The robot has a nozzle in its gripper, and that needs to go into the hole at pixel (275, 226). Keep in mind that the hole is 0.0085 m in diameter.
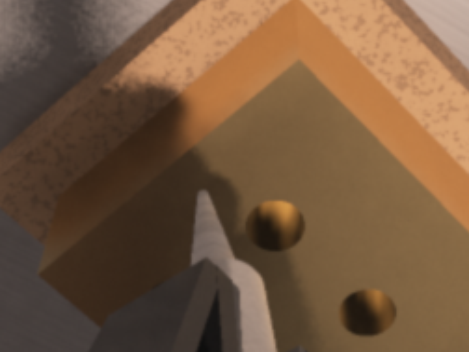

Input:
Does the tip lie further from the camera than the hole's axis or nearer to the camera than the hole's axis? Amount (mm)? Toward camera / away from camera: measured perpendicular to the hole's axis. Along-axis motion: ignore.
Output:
nearer, 9 mm
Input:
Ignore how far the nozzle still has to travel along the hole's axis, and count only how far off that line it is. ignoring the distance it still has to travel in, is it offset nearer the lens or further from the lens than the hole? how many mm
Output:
nearer the lens, 9 mm
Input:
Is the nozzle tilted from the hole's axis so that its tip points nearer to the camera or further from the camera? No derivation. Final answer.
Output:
nearer
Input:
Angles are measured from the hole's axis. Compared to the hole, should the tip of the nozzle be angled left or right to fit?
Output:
Right.
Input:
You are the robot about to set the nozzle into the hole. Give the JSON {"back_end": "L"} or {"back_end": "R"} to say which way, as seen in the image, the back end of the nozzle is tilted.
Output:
{"back_end": "R"}
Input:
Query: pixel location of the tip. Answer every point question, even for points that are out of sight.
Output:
x=202, y=194
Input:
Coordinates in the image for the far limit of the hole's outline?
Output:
x=274, y=251
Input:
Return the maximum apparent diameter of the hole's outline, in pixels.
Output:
60 px
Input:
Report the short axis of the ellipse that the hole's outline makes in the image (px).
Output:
51 px
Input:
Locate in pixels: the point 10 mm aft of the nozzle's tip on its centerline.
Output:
x=209, y=239
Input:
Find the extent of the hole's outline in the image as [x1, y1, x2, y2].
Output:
[245, 200, 305, 251]
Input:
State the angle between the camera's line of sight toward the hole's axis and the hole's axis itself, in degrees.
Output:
31.6 deg
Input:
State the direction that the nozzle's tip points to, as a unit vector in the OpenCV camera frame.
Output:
[-0.10, -0.56, 0.82]
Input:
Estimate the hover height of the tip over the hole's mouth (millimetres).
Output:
7 mm
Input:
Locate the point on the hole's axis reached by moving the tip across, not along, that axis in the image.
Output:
x=275, y=253
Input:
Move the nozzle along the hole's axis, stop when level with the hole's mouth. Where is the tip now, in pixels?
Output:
x=205, y=169
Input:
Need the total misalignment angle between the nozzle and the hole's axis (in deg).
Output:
9.2 deg
